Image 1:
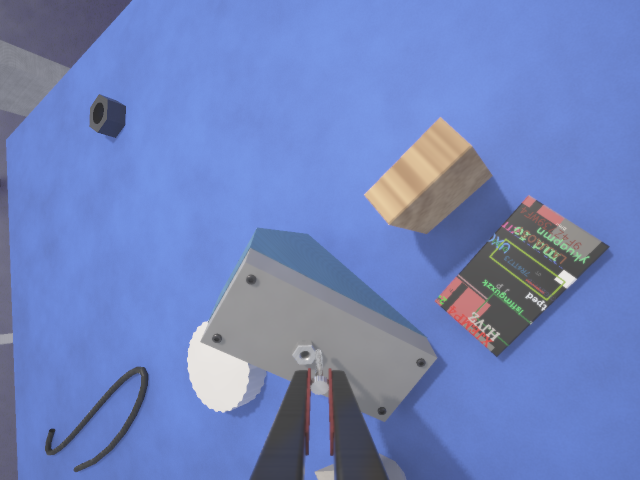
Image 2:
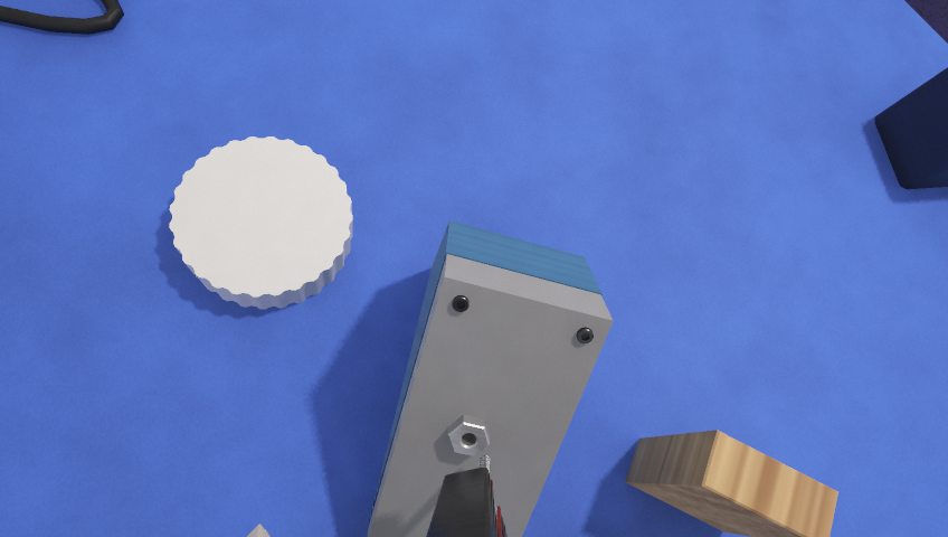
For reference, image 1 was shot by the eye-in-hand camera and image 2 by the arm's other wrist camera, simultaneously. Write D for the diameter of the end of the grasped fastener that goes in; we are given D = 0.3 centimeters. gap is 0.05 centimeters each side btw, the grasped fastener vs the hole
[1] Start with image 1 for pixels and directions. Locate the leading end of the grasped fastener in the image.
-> (318,351)
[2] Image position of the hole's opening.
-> (305,355)
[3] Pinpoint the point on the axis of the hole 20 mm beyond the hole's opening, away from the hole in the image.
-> (305,389)
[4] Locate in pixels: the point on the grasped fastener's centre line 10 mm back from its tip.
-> (319,369)
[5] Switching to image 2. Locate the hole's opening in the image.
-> (468,440)
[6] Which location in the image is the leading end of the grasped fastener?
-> (485,459)
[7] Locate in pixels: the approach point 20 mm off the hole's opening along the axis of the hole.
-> (468,497)
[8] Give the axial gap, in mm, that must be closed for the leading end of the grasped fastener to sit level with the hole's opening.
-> 2 mm
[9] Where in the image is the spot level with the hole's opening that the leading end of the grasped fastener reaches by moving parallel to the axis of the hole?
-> (484,455)
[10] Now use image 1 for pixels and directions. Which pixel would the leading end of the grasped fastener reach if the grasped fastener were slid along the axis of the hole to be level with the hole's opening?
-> (318,349)
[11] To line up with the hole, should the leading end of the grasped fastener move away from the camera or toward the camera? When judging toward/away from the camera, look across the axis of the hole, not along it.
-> Away
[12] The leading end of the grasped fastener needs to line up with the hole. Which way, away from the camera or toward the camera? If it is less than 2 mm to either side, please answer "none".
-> Away
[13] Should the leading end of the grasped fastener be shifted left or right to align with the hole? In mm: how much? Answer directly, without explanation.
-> Left, 6 mm
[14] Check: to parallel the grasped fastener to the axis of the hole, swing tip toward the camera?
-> No
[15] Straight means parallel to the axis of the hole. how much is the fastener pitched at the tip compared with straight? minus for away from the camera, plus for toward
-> +3.4°
